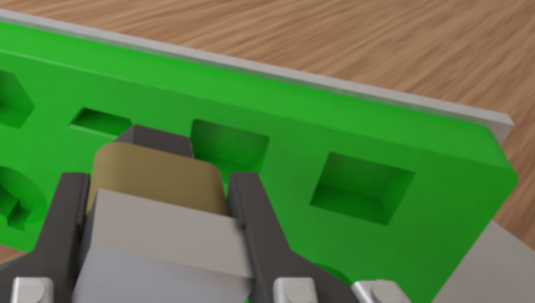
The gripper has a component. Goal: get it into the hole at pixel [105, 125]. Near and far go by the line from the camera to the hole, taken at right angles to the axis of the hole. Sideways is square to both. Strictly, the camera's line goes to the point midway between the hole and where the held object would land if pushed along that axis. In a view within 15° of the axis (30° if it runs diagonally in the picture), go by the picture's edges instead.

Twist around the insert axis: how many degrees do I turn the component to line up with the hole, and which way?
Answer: 12.9°, counterclockwise
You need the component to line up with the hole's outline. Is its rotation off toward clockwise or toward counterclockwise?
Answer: It's off toward clockwise.
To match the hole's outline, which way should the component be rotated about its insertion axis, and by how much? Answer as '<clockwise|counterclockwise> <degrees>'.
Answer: counterclockwise 12.9
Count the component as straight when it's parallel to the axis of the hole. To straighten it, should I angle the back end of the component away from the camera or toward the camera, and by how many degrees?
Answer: Away from the camera, 7.5 degrees
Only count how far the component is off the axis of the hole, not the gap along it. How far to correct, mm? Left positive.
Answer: 17 mm
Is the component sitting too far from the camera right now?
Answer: No
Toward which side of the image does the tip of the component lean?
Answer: Left
